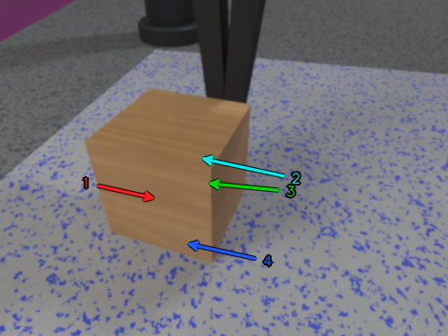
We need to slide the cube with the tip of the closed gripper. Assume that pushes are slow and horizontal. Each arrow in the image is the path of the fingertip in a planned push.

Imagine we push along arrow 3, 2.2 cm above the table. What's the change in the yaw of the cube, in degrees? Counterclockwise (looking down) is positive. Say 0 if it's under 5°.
0
